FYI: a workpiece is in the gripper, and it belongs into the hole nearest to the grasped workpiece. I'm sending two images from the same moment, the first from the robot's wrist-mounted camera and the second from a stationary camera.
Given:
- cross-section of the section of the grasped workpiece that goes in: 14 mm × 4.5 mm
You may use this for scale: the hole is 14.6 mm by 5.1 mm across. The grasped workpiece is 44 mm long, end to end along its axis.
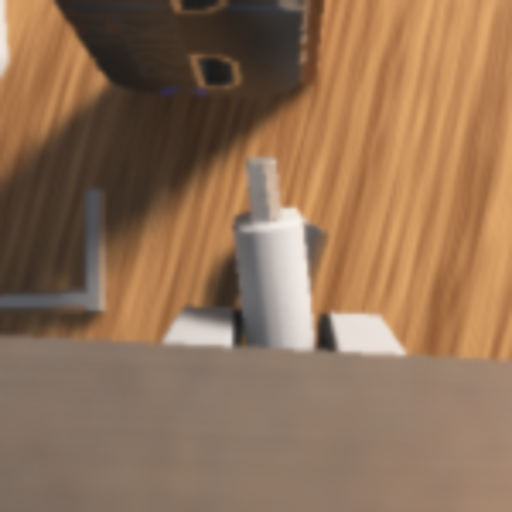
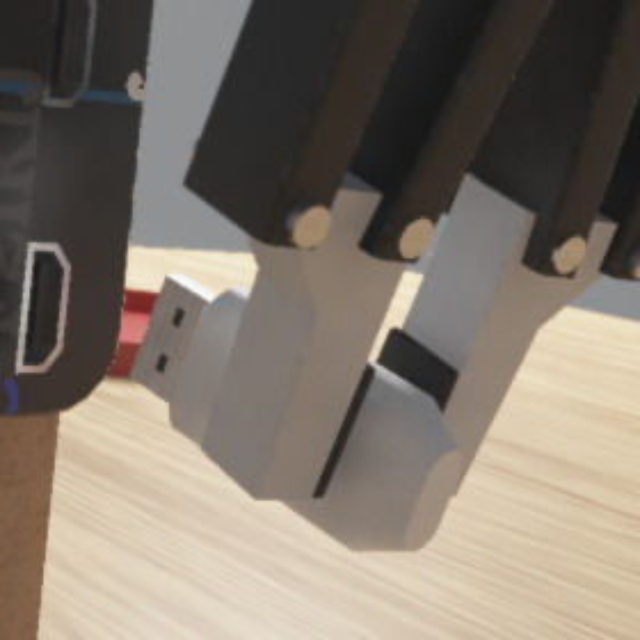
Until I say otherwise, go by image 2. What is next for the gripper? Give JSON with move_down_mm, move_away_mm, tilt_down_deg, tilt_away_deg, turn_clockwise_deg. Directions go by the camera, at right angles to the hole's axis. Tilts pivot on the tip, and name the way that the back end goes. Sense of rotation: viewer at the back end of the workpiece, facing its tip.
{"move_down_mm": 1.5, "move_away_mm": -7.2, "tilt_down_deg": -15, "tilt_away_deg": -12, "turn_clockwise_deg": -2}
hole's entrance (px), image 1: (217, 72)
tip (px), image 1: (259, 159)
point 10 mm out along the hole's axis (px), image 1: (213, 133)
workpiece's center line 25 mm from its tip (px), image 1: (276, 316)
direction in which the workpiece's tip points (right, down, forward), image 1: [-0.11, -0.94, -0.31]
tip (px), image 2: (158, 325)
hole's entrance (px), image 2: (44, 308)
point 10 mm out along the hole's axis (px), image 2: (92, 320)
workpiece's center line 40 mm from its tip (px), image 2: (408, 485)
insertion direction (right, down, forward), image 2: [-0.61, -0.06, 0.79]
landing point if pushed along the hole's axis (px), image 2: (89, 307)
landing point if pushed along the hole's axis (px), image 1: (264, 73)
